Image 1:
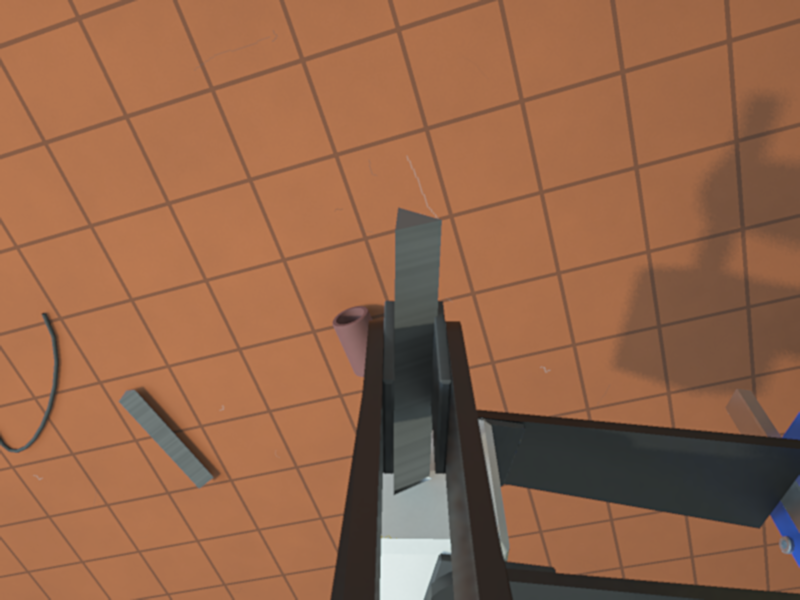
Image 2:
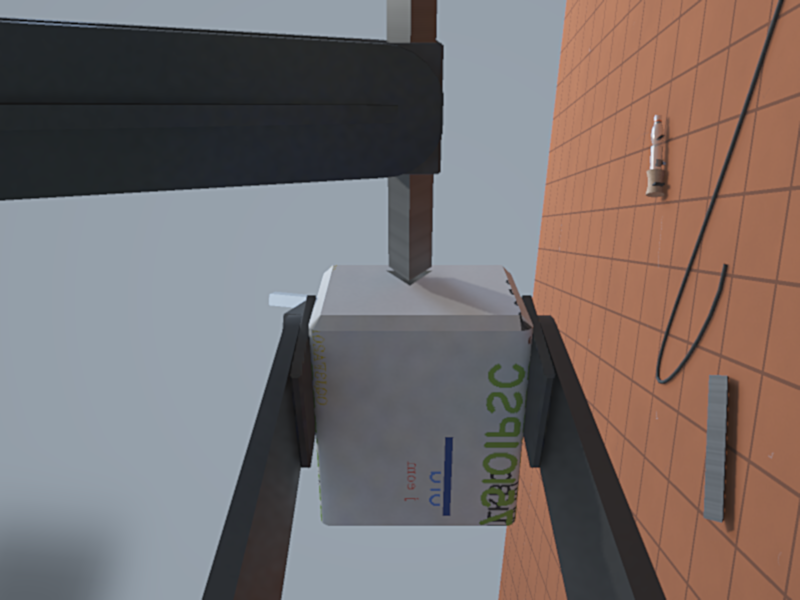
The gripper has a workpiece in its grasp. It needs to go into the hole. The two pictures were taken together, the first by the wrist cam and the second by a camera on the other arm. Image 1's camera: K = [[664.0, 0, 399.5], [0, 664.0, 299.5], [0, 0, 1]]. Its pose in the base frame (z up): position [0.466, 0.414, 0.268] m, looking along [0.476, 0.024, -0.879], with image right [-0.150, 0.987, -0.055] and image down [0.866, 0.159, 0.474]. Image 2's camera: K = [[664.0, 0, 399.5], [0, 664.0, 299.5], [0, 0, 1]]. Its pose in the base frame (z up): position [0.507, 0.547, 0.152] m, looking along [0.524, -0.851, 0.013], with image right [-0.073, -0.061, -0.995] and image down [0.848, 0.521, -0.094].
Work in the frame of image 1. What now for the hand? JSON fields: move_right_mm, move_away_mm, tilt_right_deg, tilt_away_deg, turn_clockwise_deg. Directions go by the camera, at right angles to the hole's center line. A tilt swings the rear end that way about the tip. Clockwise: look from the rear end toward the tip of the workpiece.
{"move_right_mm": 0.0, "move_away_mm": 0.0, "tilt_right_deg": 0, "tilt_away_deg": 0, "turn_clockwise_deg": -3}

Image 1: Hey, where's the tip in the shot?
(406, 475)

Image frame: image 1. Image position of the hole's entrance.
(406, 478)

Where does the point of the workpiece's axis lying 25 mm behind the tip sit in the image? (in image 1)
(408, 392)

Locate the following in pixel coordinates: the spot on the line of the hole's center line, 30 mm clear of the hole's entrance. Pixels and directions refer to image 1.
(408, 377)

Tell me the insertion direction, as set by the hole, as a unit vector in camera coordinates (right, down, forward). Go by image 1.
[-0.01, 0.84, 0.54]

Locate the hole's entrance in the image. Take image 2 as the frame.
(409, 275)

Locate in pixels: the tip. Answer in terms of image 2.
(409, 271)

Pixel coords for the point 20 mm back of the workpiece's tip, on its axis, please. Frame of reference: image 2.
(410, 176)

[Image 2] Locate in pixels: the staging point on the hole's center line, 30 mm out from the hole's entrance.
(410, 129)

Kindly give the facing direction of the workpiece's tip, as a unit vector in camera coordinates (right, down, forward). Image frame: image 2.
[0.00, 0.92, 0.40]

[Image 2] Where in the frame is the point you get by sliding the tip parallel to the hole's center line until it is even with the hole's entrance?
(409, 275)

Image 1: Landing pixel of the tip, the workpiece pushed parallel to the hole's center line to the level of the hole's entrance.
(406, 478)
